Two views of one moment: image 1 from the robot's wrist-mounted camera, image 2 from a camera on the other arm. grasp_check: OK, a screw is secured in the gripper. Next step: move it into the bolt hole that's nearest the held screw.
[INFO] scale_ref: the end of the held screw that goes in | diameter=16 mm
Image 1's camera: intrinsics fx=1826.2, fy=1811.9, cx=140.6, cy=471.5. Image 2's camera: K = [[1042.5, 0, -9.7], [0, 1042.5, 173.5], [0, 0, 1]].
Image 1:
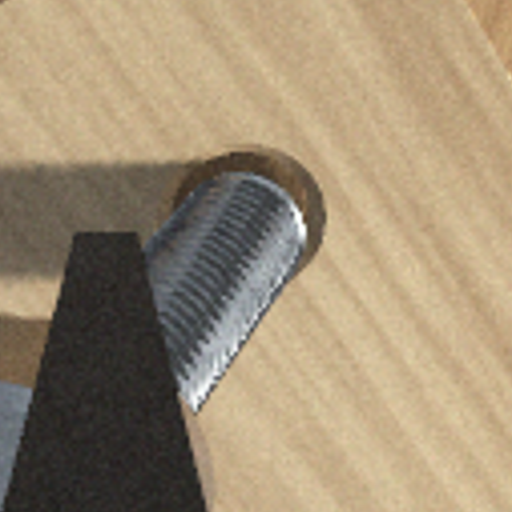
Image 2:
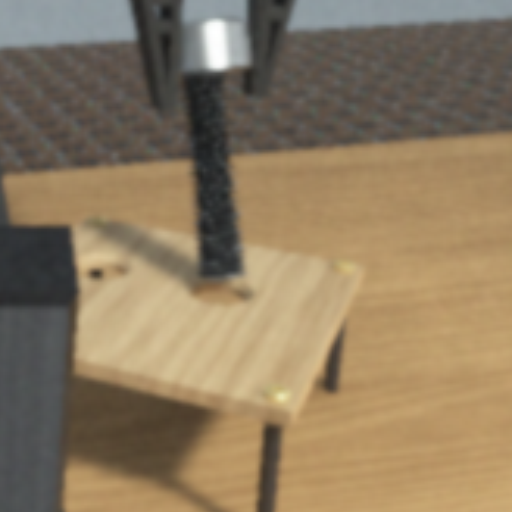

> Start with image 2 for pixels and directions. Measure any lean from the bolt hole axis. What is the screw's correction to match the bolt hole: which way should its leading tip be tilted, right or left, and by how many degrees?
Left, 10 degrees

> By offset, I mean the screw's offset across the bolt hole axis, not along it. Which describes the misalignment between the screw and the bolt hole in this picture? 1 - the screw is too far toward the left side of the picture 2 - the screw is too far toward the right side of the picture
2

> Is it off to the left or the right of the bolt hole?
right

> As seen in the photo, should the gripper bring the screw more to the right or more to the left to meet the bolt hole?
It should bring it more to the left.

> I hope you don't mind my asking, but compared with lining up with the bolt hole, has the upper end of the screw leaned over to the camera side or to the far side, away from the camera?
Far side

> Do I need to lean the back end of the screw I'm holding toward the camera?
Yes.

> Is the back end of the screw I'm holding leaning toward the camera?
No.
